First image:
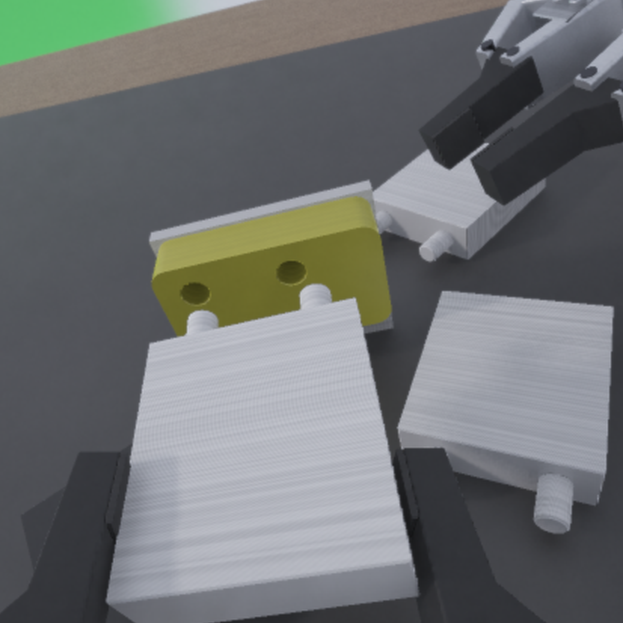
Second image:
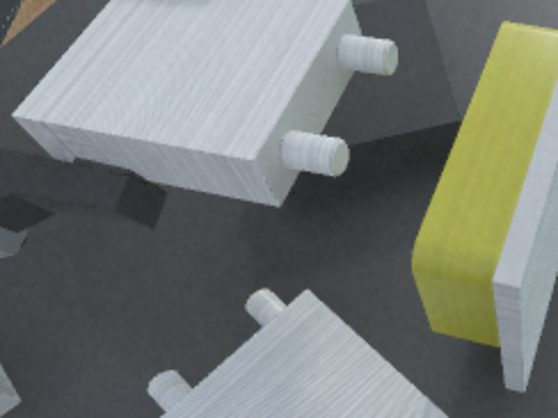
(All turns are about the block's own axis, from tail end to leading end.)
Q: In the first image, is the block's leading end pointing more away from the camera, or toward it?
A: Away
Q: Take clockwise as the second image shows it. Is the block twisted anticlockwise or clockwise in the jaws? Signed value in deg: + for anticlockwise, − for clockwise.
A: -16
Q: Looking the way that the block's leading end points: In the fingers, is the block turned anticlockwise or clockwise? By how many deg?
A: 16 deg anticlockwise
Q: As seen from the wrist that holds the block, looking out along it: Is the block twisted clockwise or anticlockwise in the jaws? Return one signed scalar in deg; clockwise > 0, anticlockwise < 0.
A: -16
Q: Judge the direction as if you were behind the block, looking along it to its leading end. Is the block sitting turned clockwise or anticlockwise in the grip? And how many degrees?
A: 16 deg anticlockwise
